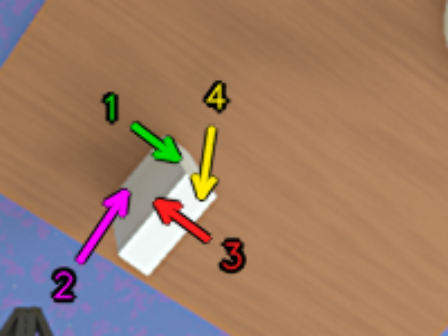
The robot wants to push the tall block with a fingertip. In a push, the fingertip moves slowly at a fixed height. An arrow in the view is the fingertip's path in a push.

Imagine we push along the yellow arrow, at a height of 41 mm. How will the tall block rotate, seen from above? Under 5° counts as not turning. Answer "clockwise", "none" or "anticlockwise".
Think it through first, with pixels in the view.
The push goes from (211, 129) to (201, 196).
In the view, it goes mostly down.
The center of mass is at (156, 199). Projected to the push's height, it's at (160, 207).
The push's line passes right of the center of mass.
Pushing down, right of the center of mass, turns it clockwise.
Answer: clockwise
